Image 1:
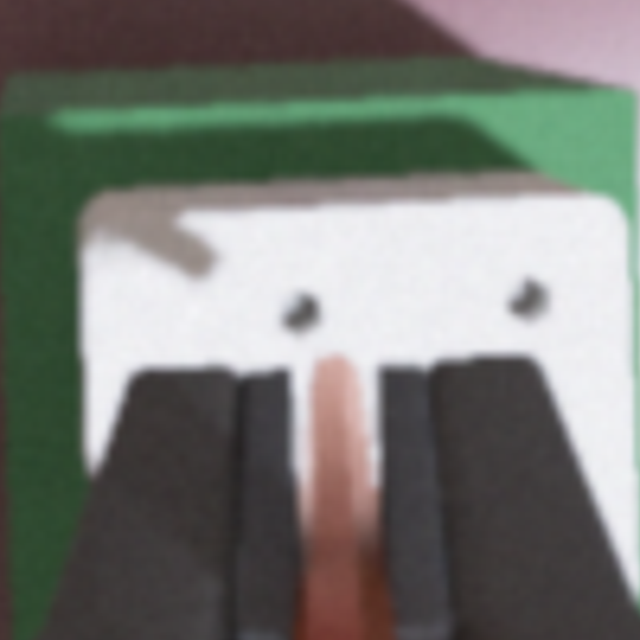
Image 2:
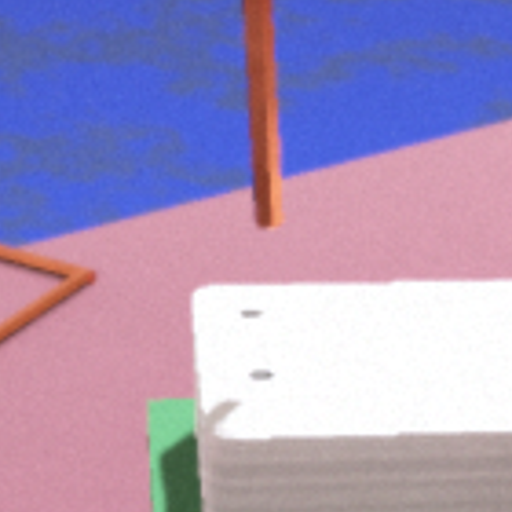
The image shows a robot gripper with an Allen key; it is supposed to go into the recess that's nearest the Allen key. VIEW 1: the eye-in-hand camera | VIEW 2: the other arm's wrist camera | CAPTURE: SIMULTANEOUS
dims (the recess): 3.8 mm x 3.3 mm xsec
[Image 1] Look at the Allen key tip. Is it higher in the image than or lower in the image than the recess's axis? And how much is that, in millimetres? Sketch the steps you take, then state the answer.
Tip at (334, 376), recess at (299, 313)
Gap along the axis ≈ 20.7 mm
Pushed straight in, it lands at (300, 327)
Its miss has a component of 13.9 px down in the image
Scale that way ≈ 13.62 px/mm
Offset = 13.9 / 13.62 = 1.0 mm
Answer: lower, 1.0 mm
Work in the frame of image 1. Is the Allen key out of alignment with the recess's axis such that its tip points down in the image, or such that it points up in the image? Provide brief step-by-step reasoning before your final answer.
Tip at (334, 376)
50 mm back along its center line: (339, 522)
If it were straight, that would be at (475, 577)
The difference has a component of 57.6 px up in the image
At about 22.97 px/mm, that's 57.6 / 22.97 = 2.5 mm
Its tail end leans asin(2.5 / 50) = 3° that way, so its tip points down in the image
Answer: down
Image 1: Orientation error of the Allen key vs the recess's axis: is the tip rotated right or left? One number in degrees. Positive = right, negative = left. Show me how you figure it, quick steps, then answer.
Tip at (334, 376)
50 mm back along its center line: (339, 522)
If it were straight, that would be at (475, 577)
The difference has a component of 134.6 px left
At about 22.66 px/mm, that's 134.6 / 22.66 = 5.9 mm
Its tail end leans asin(5.9 / 50) = 7° that way, so its tip points right
Answer: 7
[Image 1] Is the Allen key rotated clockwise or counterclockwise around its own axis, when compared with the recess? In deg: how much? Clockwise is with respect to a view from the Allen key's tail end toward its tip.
Can't tell exactly from this view: probably between 24 deg clockwise and 8 deg counterclockwise. I'd look again from closer, or from another side.
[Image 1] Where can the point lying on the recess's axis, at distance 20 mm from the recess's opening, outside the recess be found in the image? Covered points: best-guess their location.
(333, 359)
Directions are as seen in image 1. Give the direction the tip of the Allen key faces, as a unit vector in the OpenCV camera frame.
[-0.01, 0.06, 1.00]
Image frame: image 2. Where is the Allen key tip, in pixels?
(268, 223)
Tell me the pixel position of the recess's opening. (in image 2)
(260, 374)
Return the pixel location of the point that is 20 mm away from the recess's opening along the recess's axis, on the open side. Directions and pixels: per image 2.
(260, 228)
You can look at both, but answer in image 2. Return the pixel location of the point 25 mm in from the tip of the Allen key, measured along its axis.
(258, 32)
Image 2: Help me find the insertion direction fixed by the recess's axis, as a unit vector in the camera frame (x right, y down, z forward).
[-0.05, 0.82, 0.57]
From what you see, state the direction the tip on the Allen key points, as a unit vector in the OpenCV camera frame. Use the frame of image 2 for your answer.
[-0.02, 0.74, 0.67]
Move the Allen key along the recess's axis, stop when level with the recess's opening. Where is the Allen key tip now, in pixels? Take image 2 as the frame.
(268, 374)
